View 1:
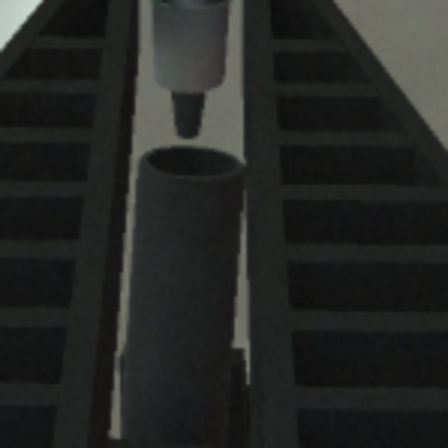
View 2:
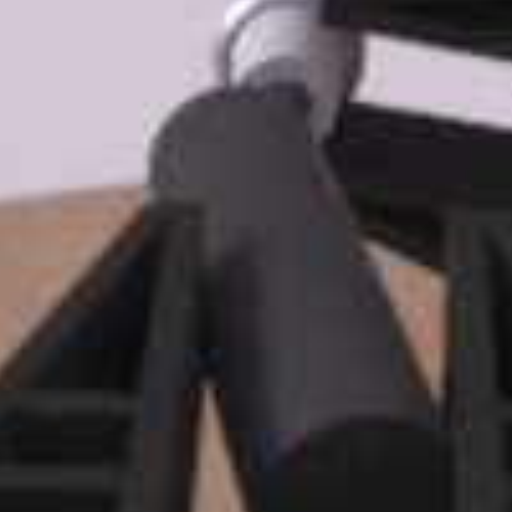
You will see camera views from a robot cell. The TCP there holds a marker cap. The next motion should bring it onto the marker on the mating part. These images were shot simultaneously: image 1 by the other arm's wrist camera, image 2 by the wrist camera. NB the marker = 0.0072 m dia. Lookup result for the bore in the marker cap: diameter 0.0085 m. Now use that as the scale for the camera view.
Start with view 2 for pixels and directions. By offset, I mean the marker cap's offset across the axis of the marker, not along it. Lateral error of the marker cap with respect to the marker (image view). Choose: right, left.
Left
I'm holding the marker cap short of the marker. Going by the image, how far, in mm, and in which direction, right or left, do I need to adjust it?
2.7 mm, right
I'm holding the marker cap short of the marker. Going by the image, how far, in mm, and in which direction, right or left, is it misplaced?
2.7 mm, left
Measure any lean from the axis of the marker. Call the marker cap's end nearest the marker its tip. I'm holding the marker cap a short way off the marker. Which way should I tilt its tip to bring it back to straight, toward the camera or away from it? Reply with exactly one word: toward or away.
toward
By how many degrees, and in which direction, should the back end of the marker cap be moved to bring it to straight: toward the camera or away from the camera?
2°, away from the camera
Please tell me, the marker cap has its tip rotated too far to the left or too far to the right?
Too far to the left.
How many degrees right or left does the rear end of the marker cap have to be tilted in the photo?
10° left.
